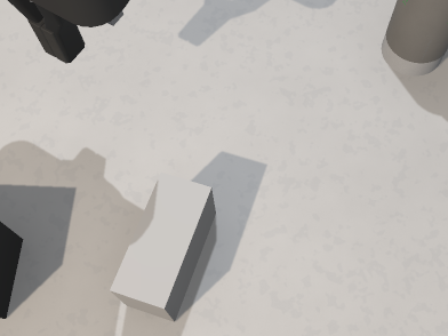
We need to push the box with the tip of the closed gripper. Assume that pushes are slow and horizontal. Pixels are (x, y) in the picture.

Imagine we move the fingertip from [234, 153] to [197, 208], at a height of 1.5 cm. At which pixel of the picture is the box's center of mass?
[168, 248]

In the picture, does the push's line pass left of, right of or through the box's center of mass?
Through it

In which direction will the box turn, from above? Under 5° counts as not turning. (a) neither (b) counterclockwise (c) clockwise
a
